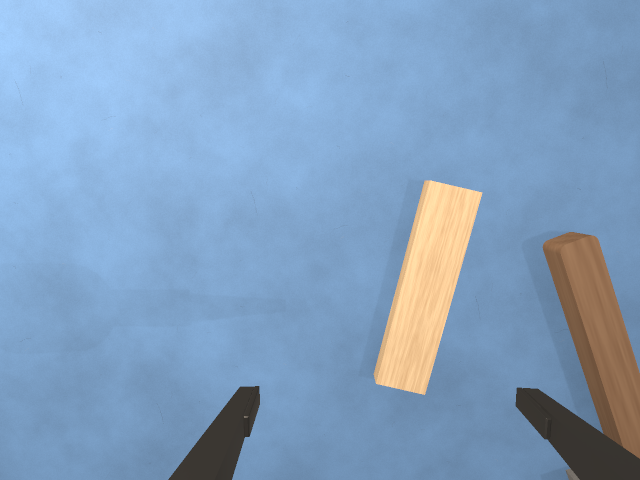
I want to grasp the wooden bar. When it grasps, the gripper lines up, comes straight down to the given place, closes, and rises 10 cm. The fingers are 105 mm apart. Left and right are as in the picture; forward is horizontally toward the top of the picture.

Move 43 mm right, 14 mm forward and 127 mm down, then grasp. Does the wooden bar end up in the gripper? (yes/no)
yes

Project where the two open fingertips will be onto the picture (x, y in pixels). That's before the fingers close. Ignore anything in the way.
(348, 285) and (492, 285)

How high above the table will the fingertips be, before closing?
6 mm

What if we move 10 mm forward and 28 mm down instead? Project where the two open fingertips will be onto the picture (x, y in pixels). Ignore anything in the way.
(268, 344) and (488, 345)

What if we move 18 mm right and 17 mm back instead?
(304, 434) and (557, 436)

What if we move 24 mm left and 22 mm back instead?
(205, 442) and (455, 444)

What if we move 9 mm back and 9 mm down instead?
(263, 403) and (504, 405)

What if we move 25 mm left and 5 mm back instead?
(199, 405) and (452, 406)

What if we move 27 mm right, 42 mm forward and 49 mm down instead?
(325, 271) and (528, 271)
